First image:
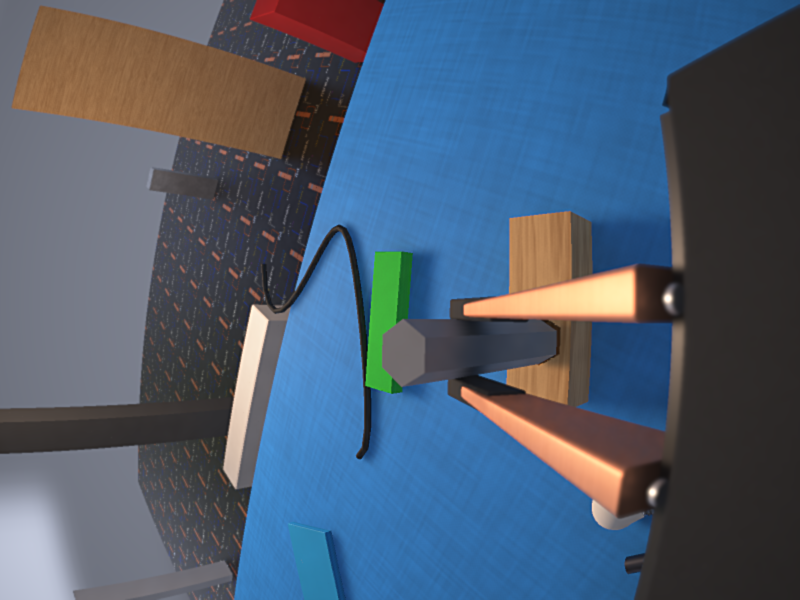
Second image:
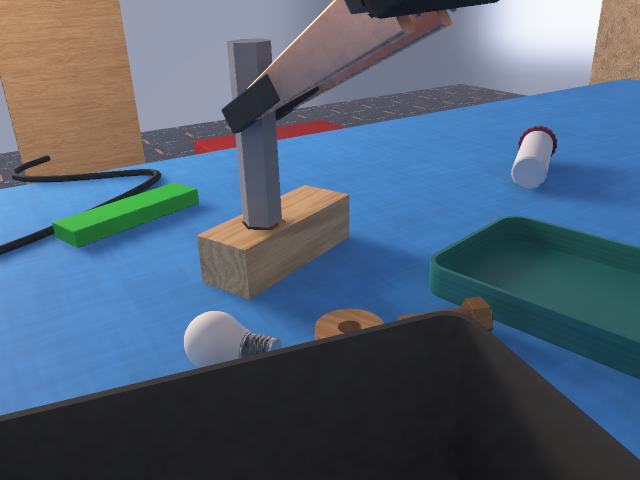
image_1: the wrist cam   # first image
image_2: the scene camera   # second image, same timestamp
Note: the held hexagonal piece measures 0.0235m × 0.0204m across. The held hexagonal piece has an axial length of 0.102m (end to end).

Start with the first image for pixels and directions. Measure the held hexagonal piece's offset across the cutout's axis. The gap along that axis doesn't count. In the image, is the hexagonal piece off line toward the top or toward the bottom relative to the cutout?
Toward the bottom
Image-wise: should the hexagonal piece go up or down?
Up
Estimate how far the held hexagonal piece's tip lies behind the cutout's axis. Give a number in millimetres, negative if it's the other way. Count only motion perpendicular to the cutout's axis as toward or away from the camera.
0.1
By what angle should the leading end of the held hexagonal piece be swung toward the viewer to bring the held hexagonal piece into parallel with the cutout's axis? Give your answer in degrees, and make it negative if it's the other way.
0
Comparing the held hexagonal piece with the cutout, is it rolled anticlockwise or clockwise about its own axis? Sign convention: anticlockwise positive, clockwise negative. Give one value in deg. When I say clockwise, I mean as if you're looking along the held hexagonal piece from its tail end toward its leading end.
0
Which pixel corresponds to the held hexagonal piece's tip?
[538, 341]
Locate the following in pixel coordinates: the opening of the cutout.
[540, 340]
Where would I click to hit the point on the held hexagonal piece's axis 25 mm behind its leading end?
[515, 343]
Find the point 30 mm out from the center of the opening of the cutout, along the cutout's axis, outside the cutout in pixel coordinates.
[511, 342]
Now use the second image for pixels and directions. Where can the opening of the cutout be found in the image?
[263, 221]
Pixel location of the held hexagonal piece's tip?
[262, 220]
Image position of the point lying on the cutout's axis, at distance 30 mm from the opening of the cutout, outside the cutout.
[259, 173]
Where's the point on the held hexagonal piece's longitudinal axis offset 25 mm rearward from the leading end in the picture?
[259, 180]
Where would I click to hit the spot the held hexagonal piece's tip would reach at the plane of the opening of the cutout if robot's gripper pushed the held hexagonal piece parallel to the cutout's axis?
[262, 222]
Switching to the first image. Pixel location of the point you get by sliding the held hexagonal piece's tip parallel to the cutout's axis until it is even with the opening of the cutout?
[539, 341]
